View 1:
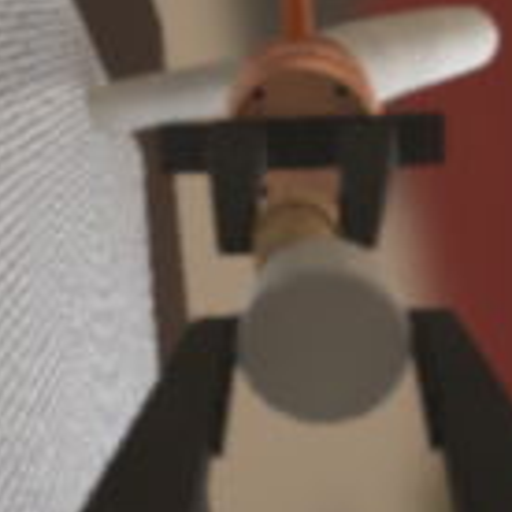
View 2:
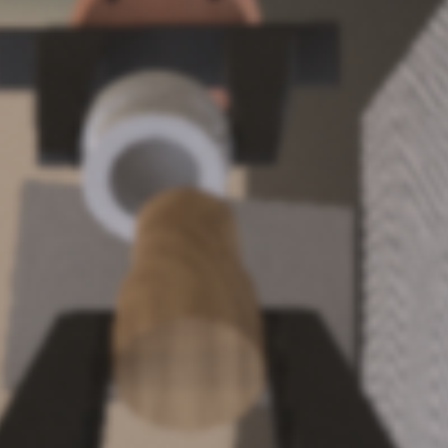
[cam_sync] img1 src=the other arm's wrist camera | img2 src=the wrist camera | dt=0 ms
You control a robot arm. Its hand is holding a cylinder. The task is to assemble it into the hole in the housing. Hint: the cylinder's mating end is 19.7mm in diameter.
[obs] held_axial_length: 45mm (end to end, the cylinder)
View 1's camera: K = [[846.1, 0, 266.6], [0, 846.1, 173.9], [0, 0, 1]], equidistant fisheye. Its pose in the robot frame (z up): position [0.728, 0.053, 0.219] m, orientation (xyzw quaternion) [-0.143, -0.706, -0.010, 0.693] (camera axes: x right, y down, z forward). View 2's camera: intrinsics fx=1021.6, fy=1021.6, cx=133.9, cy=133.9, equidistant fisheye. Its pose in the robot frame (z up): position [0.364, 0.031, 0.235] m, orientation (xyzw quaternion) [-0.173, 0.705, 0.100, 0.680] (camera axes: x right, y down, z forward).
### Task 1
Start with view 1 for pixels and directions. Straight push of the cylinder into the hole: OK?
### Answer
No. Tilt the cylinder's tail end 5° nearer to the camera, pivoting on its tip. Shift the cylinder 6.4 mm to the right. Then push it straight in.
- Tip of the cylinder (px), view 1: (294, 268)
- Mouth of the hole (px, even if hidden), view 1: (322, 304)
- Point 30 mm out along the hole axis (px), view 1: (321, 259)
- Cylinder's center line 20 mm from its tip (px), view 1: (296, 248)
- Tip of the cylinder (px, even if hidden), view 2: (186, 226)
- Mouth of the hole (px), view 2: (155, 181)
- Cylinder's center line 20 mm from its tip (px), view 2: (187, 286)
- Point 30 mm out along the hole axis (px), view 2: (151, 248)
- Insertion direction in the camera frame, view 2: [0.04, -0.37, 0.93]
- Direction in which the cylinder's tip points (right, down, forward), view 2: [0.03, -0.44, 0.90]
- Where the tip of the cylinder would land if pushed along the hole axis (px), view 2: (185, 178)
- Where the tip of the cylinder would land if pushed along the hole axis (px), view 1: (292, 303)
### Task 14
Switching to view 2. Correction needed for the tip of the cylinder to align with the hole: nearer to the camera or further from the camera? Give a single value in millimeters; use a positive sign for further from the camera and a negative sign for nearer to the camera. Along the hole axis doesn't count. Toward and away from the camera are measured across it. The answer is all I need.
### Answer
0.8
